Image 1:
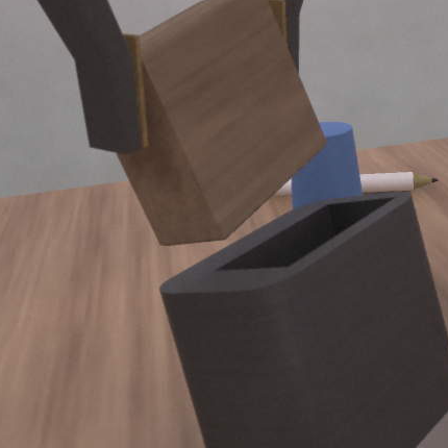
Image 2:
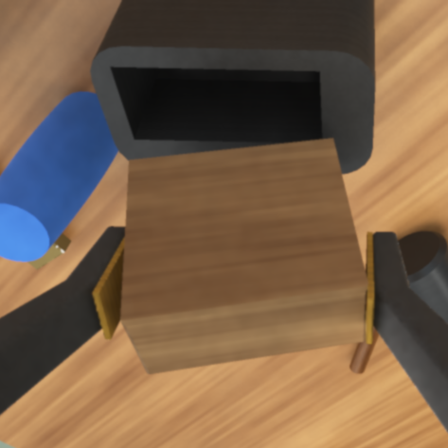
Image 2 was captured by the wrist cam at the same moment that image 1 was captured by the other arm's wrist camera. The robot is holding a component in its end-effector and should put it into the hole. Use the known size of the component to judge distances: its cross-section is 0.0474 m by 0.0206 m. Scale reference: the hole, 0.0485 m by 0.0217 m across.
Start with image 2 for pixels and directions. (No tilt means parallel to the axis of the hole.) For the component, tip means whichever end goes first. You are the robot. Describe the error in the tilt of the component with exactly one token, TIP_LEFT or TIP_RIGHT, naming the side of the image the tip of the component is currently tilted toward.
TIP_LEFT

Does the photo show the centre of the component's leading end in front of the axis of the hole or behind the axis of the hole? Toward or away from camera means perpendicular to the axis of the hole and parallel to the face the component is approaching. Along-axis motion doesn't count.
behind

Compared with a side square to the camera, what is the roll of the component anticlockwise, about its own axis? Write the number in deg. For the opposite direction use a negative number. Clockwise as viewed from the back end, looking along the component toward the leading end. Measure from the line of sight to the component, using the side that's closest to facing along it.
3.2

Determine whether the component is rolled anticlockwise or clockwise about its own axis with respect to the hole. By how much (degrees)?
0.2 degrees clockwise
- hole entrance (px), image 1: (310, 231)
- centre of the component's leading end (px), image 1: (249, 194)
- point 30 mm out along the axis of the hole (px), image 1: (277, 112)
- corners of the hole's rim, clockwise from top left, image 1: (214, 270), (327, 204), (396, 197), (288, 267)
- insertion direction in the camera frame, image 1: [0.26, 0.96, 0.09]
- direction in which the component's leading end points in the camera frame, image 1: [0.39, 0.89, 0.23]
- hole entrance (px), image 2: (222, 107)
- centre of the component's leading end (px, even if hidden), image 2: (238, 177)
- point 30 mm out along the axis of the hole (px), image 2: (201, 193)
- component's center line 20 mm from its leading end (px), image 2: (244, 238)
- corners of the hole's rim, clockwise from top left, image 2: (109, 66), (319, 71), (322, 143), (134, 139)
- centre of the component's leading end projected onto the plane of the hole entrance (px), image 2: (244, 145)
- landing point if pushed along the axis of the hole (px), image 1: (262, 240)

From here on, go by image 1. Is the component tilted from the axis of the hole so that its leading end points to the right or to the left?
right

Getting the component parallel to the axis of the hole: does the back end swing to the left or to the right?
right
